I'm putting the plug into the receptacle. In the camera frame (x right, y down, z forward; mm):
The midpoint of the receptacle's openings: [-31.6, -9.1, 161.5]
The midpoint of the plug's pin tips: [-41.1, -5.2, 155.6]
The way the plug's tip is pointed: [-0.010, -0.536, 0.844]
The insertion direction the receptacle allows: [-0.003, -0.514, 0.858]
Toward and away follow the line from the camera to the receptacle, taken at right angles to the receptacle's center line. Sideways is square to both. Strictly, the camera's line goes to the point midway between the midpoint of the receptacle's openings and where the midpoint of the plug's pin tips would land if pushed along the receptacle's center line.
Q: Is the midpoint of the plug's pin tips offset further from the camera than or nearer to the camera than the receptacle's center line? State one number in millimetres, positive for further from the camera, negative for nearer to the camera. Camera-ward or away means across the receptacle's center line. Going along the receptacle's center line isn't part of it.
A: 4.4
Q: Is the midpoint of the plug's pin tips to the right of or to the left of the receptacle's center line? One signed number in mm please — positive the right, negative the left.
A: -8.5
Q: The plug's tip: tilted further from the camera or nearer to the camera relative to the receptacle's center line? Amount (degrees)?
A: 1° nearer
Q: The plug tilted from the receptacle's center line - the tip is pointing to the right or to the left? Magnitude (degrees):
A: 1° left
